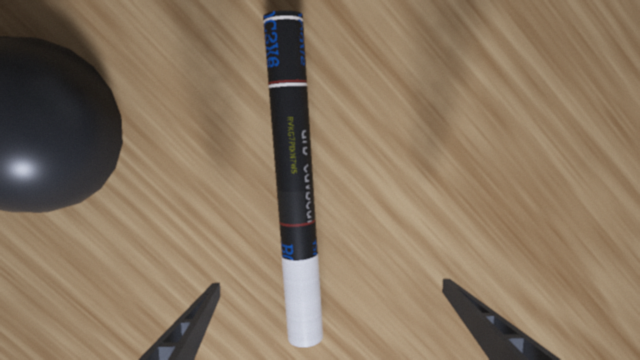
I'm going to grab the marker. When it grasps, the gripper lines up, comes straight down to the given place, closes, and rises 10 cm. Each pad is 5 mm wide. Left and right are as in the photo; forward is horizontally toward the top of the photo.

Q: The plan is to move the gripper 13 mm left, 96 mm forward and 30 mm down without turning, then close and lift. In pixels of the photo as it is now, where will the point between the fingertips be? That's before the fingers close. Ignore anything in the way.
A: (296, 34)

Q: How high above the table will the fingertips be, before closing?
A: 6 mm

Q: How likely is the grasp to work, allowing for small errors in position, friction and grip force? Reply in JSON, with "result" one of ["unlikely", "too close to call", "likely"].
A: {"result": "likely"}

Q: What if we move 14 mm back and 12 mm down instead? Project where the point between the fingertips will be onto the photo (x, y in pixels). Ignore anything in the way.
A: (330, 307)

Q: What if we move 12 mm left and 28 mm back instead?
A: (300, 356)

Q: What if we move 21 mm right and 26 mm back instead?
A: (386, 350)
